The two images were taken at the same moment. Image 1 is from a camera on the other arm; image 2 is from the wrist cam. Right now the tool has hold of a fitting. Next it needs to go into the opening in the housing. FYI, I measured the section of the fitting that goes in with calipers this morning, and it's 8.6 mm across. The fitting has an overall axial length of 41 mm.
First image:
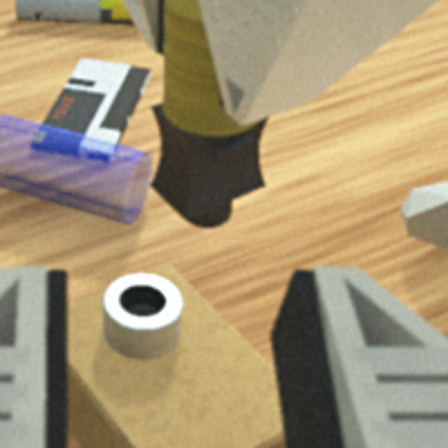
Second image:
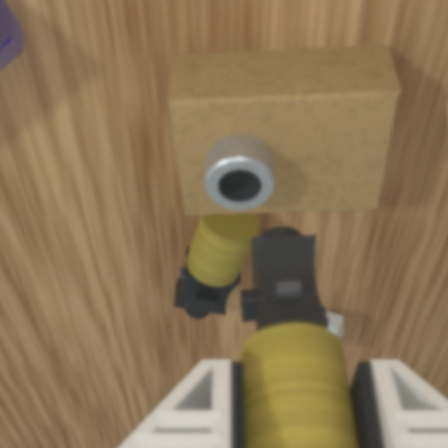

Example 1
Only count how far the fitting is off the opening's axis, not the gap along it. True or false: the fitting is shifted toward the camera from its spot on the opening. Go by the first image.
True

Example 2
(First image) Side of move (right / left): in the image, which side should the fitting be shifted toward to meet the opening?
Left

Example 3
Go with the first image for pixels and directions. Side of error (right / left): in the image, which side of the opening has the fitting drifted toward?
Right

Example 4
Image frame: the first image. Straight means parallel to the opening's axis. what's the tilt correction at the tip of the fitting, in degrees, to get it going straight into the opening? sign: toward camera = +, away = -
+3°

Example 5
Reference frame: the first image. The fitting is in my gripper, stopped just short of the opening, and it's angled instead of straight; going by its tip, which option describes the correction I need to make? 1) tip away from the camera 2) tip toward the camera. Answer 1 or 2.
2
